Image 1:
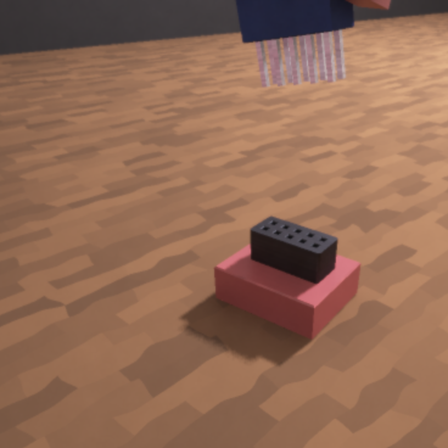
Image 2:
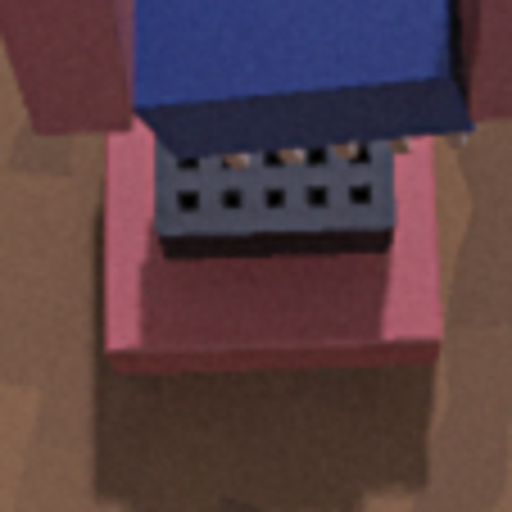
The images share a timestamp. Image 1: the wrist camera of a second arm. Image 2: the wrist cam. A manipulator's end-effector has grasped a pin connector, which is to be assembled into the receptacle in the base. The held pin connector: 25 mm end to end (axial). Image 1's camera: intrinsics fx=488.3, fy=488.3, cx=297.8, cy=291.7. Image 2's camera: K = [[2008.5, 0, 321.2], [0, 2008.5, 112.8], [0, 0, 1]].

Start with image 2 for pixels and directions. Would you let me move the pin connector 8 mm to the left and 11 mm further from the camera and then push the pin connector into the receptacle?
No. Tilt the pin connector's tail end 12° to the right, pivoting on its leading end. Then make that move, and guide it straight in.
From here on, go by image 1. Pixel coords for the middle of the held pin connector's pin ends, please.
(302, 82)
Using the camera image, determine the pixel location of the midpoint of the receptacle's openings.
(293, 233)
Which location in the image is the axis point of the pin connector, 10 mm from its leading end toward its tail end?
(297, 40)
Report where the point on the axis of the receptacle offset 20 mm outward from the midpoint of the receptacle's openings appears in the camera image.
(295, 178)
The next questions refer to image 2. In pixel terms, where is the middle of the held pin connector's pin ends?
(347, 124)
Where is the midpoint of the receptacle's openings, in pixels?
(274, 177)
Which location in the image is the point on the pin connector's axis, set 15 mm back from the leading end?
(313, 71)
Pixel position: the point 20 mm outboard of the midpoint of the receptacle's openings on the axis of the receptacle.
(270, 125)
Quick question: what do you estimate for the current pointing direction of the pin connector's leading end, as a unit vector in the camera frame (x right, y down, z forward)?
[0.20, 0.31, 0.93]
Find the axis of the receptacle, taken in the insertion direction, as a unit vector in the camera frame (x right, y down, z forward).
[0.00, 0.32, 0.95]
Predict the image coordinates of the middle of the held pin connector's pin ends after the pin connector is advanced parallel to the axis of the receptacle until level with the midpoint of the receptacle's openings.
(342, 262)
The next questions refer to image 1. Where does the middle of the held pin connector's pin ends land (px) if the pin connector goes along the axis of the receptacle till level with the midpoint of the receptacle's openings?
(295, 252)
